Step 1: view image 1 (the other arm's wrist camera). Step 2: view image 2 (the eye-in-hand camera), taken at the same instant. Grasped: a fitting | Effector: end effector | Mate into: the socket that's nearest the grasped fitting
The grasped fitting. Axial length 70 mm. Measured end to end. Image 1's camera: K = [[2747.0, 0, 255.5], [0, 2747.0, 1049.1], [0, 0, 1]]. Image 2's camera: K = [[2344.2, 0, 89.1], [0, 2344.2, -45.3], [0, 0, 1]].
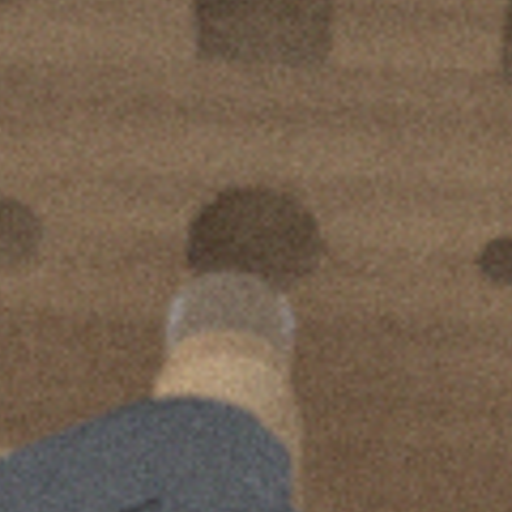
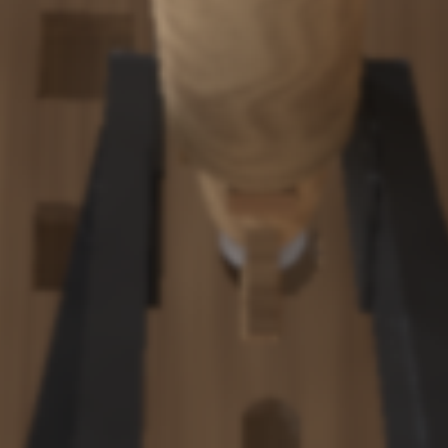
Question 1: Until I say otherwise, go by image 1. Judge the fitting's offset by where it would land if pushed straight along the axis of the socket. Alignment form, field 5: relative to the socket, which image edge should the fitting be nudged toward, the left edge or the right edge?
Right edge

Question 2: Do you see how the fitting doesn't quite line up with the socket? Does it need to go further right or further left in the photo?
It needs to go further right.

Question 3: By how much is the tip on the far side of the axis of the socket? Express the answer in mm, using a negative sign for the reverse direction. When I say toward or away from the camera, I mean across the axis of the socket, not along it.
-1.2

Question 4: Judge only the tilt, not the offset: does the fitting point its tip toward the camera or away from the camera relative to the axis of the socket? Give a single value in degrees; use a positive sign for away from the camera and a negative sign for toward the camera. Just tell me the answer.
+3

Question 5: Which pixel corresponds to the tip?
[231, 320]

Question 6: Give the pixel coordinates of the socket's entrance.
[255, 246]

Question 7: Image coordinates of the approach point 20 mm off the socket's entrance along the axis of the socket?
[239, 453]

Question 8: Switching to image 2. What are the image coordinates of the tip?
[262, 231]

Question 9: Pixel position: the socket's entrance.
[271, 251]

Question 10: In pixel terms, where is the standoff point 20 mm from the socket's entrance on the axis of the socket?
[283, 179]

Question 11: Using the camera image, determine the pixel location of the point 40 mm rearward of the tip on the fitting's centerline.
[260, 59]

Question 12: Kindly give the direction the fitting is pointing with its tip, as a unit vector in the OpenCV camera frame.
[0.07, 0.42, 0.90]

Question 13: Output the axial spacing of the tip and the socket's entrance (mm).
9.1 mm

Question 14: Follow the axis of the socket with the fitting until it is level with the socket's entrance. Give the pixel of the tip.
[257, 262]

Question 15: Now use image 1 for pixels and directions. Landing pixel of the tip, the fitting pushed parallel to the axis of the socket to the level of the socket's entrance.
[239, 229]
